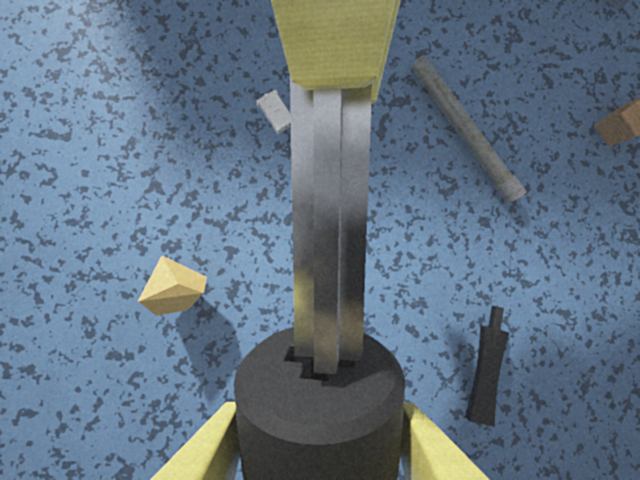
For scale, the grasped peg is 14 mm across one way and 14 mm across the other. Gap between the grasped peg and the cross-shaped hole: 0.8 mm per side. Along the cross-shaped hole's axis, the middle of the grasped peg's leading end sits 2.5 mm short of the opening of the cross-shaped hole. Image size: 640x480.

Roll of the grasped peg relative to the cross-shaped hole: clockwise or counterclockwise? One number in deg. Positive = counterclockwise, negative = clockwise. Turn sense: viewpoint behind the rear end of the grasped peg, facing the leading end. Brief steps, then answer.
Across its leading end, its midline runs from [300, 353] to [358, 358]
Matched to the cross-shaped hole, that would run from [300, 352] to [358, 358]
So it's rolled about 2° counterclockwise
=> 2

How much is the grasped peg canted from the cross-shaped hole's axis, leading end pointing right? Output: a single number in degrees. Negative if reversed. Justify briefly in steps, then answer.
Leading end at [329, 355]
50 mm back along its center line: [331, 103]
If it were straight, that would be at [328, 100]
The difference has a component of 3.3 px right
At about 5.73 px/mm, that's 3.3 / 5.73 = 0.6 mm
Its rear end leans asin(0.6 / 50) = 1° that way, so its leading end points left
=> -1

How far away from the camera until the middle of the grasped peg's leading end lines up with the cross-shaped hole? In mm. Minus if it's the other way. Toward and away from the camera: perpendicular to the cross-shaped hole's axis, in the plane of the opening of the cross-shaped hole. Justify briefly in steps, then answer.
Leading end at [329, 355], cross-shaped hole at [320, 355]
Gap along the axis ≈ 2.5 mm
Pushed straight in, it lands at [329, 365]
Its miss has a component of 10.1 px closer to the camera
Scale that way ≈ 2.9 px/mm
Offset = 10.1 / 2.9 = 3.5 mm
=> 3.5

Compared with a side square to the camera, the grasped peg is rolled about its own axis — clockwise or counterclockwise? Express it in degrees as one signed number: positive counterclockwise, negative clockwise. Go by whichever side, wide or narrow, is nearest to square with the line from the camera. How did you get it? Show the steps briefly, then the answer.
Across its leading end, its midline runs from [300, 353] to [358, 358]
Square to the camera, that would run from [299, 355] to [358, 356]
So it's rolled about 6° clockwise
=> -6

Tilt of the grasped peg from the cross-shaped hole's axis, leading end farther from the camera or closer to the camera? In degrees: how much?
3° closer

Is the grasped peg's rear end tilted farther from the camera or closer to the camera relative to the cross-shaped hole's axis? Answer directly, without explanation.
farther
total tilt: 3°
